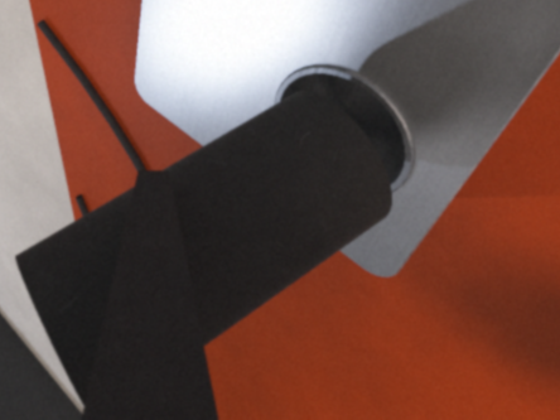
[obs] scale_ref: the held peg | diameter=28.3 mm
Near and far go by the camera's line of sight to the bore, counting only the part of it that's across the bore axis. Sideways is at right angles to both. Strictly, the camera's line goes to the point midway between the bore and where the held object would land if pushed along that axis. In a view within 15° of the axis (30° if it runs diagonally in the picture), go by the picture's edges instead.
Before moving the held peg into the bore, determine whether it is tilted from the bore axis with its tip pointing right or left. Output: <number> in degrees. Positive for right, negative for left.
+11

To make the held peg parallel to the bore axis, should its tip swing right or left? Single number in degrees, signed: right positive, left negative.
-11

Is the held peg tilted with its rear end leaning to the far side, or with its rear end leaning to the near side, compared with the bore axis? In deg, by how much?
16° to the far side

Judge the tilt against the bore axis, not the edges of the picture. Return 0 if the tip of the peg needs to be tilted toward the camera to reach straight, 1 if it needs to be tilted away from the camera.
1

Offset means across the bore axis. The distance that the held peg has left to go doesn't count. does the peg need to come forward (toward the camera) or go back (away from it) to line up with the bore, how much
back, 10 mm

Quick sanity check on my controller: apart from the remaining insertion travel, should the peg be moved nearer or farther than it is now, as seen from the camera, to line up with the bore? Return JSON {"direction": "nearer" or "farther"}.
{"direction": "farther"}
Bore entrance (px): (336, 134)
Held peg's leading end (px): (333, 155)
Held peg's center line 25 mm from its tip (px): (229, 222)
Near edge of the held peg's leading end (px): (358, 125)
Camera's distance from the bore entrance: 13.4 cm
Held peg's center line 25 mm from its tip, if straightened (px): (258, 233)
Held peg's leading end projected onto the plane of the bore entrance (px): (368, 119)
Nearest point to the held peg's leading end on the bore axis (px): (301, 169)
